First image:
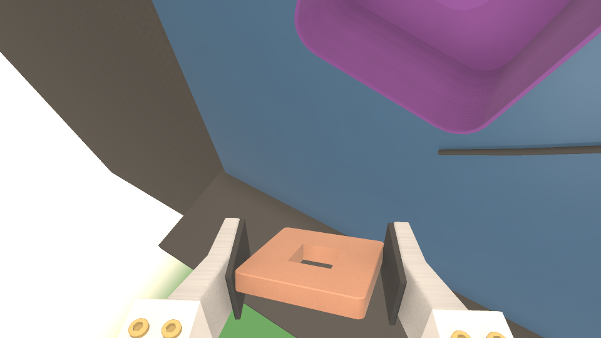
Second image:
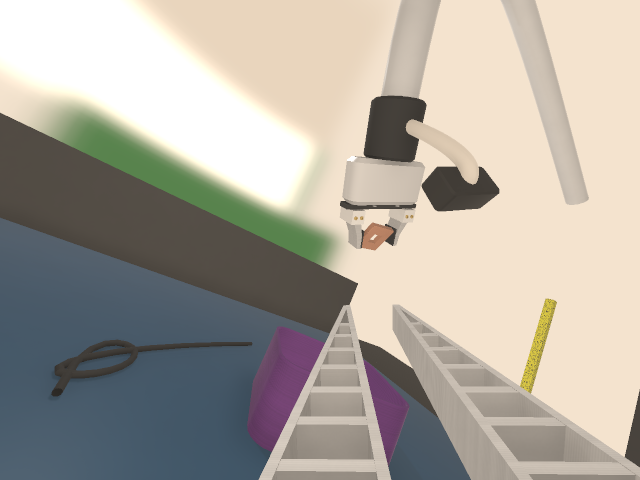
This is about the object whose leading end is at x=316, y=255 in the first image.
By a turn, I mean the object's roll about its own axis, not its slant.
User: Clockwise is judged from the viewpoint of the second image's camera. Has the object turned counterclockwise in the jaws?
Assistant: no

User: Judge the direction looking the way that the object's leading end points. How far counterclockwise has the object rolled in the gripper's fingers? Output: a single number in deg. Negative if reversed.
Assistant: 18.0

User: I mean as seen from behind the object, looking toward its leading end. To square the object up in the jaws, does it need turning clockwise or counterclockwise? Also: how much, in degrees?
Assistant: clockwise, 18.0 degrees

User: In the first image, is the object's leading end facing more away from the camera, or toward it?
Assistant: toward

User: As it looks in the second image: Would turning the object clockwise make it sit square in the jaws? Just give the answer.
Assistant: no
